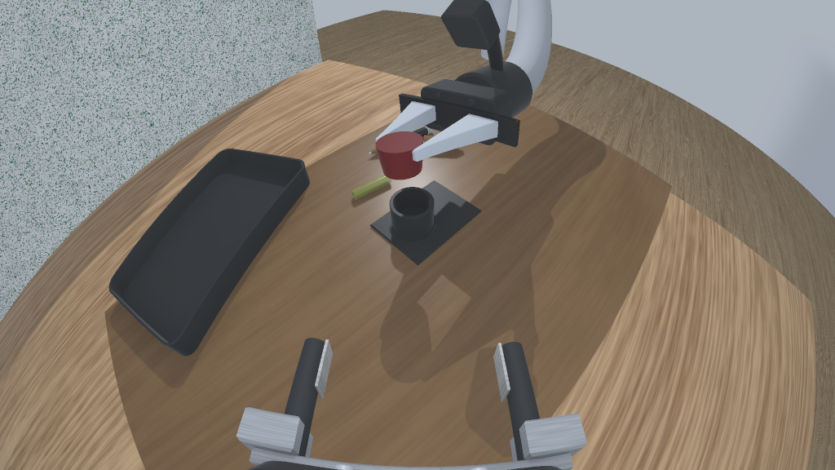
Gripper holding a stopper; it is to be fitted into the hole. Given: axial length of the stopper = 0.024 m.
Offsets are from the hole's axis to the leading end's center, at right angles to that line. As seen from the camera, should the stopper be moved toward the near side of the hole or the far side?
far
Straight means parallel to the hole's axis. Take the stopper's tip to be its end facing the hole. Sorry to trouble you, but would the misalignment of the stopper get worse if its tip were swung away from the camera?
No
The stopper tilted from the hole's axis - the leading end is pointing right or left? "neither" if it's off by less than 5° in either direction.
neither
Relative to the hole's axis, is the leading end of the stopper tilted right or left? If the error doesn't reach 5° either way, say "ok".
ok
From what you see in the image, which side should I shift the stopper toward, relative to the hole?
The right
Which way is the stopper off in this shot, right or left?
It's off to the left.
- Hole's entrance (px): (411, 201)
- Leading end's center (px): (402, 169)
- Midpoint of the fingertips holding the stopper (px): (394, 149)
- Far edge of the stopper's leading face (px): (402, 159)
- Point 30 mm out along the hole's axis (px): (410, 175)
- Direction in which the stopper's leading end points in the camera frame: [0.08, 0.72, 0.69]
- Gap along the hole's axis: 43 mm
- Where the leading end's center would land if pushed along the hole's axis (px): (405, 208)
